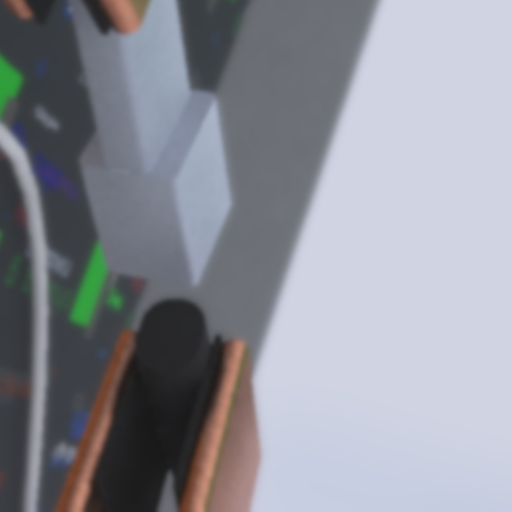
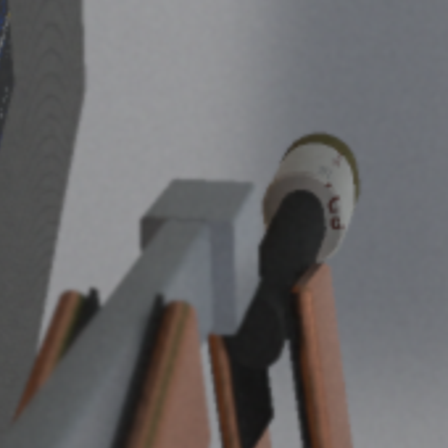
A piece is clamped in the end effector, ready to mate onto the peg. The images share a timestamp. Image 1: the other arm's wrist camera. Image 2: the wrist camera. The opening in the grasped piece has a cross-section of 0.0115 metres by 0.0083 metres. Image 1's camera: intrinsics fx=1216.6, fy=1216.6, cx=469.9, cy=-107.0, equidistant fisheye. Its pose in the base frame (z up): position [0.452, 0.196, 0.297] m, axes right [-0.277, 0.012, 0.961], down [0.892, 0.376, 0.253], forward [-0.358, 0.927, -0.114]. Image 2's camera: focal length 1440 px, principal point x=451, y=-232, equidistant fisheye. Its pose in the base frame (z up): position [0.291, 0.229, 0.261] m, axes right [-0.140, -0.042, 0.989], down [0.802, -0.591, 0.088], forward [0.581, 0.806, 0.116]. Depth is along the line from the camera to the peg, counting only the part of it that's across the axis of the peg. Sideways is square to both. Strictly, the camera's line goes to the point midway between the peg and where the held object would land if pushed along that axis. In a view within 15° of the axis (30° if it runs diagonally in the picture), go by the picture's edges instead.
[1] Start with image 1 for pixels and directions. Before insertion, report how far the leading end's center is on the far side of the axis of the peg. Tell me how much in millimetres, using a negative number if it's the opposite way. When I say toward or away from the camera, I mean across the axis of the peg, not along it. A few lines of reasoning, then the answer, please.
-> Image 1: leading end at x=170, y=236, peg at x=169, y=333
Image 2: leading end at x=215, y=232, peg at x=253, y=333
Let g be the gap along the axis, d the offset away from image 1's camera, and s the offset to the right in image 1
s ≈ 2.6 mm
In image 1 it looks 11.4 mm out along the axis: 0.64 g + 0.77 d - 0.01 s = 11.4
In image 2 it looks -10.2 mm out along the axis: 0.4 g - 0.57 d - 0.71 s = -10.2
Solving: g = 0.1 mm, d = 14.7 mm
Answer: 14.7
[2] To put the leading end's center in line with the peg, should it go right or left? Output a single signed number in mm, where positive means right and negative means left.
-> -2.6
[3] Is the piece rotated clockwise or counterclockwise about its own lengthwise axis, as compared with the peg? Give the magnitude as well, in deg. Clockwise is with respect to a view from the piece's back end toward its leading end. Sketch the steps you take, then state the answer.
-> Across its leading end, its midline runs from x=126, y=229 to x=215, y=244
Matched to the peg, that would run from x=124, y=233 to x=217, y=240
So it's rolled about 7° clockwise
Answer: 7 degrees clockwise
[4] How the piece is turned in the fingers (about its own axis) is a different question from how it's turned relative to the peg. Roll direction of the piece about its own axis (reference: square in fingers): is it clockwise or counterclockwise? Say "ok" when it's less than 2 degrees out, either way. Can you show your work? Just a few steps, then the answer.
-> Across its leading end, its midline runs from x=126, y=229 to x=215, y=244
Square in the fingers, that would run from x=127, y=228 to x=215, y=245
So it's rolled about 1° counterclockwise
Answer: ok
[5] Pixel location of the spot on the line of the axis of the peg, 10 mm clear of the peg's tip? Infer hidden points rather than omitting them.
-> x=155, y=274
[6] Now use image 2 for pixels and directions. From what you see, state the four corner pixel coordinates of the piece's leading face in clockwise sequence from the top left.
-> x=170, y=177, x=257, y=181, x=259, y=287, x=174, y=282
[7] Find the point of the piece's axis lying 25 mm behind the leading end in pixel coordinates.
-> x=175, y=296
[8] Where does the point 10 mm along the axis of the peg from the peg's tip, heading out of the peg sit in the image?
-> x=241, y=361
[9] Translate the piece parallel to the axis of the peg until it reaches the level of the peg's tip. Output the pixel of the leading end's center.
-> x=215, y=232
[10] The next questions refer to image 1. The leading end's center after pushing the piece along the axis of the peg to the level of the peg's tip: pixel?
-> x=170, y=237
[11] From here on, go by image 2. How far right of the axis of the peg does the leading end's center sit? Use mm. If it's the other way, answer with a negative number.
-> -10.6
